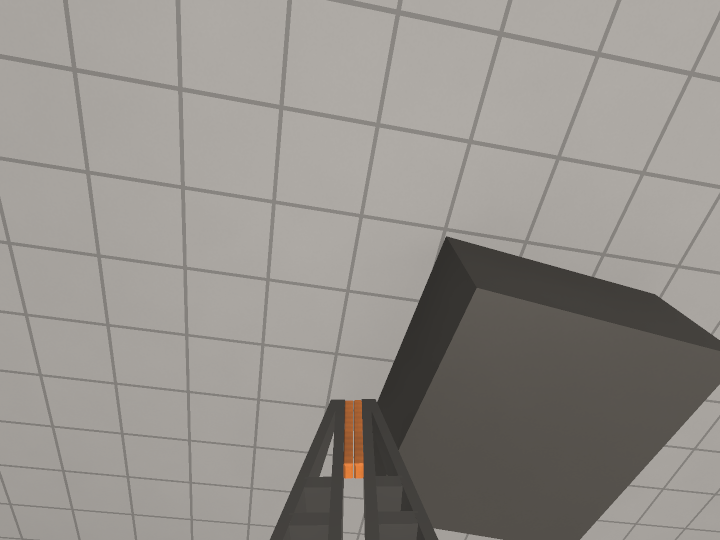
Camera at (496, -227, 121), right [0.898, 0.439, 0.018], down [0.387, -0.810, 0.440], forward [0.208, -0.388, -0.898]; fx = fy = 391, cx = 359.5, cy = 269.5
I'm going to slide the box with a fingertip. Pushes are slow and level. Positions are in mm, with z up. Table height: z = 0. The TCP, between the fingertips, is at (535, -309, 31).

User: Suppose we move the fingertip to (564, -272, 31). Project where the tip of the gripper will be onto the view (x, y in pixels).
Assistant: (497, 352)

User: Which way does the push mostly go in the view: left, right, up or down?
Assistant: right

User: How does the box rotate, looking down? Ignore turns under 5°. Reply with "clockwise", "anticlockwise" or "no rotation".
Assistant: clockwise

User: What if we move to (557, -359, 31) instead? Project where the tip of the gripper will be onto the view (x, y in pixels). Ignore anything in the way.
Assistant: (348, 516)
